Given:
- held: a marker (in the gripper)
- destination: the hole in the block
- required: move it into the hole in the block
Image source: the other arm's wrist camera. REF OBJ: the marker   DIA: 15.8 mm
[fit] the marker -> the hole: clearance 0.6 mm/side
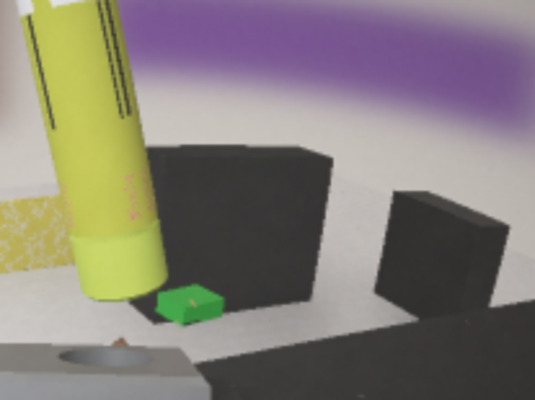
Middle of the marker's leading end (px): x=125, y=286
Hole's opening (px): x=105, y=356
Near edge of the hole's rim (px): x=104, y=366
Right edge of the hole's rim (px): x=153, y=358
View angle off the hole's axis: 80°
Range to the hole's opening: 11.7 cm
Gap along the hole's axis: 12.3 mm
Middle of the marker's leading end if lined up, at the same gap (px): x=107, y=287
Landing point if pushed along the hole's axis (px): x=122, y=353
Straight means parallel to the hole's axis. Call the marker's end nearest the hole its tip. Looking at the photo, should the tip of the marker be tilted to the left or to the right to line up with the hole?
To the left.
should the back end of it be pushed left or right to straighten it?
right
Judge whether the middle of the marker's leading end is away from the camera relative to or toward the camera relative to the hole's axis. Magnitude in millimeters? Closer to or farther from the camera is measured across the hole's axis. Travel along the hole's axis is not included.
Unclear from this view: probably between 3.0 mm toward and 8.0 mm away. A closer look or another angle would help.
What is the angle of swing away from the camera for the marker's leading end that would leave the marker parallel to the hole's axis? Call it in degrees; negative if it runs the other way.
-17
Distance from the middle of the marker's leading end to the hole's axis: 5.1 mm
